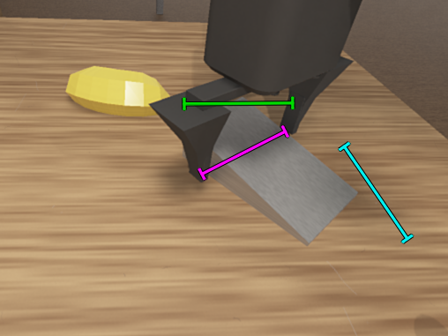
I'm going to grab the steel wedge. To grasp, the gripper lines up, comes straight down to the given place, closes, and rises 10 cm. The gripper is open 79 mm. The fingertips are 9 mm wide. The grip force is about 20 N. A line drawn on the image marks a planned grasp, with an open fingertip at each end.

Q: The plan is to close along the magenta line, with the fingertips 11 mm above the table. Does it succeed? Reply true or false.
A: true
